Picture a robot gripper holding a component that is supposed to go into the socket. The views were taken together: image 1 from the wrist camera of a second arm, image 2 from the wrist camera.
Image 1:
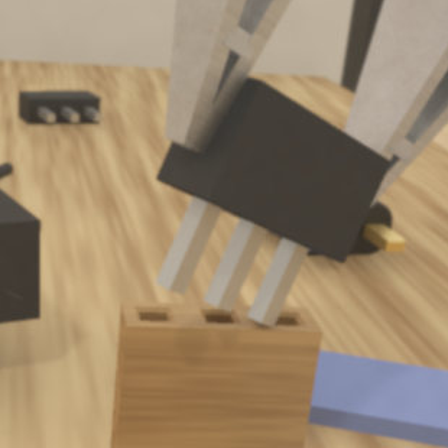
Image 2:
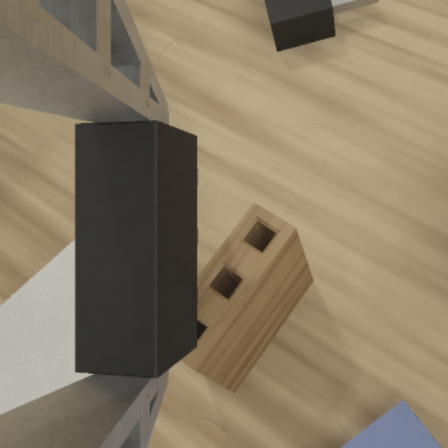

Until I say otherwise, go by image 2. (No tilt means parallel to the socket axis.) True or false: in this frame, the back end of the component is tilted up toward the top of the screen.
False
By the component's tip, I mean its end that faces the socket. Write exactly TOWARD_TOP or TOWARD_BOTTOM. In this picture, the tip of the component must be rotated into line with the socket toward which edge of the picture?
TOWARD_BOTTOM
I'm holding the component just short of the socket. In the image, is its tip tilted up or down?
Up
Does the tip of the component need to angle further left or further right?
Further left
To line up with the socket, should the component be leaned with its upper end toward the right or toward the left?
Its upper end should be leaned toward the right.
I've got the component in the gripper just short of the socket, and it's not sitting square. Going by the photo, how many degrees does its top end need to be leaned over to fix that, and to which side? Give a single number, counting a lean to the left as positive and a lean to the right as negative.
-2°
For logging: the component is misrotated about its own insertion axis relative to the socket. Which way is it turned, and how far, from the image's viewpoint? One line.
counterclockwise 32 degrees
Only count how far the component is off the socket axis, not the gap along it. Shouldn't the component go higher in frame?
No
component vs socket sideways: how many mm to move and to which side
6.0 mm, right
